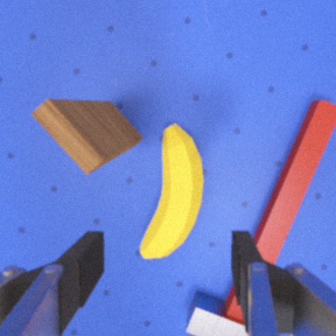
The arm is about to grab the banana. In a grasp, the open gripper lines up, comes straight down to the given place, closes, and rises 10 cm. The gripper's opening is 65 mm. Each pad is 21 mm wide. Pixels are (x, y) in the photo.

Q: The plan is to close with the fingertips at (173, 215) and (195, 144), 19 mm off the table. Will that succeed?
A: No
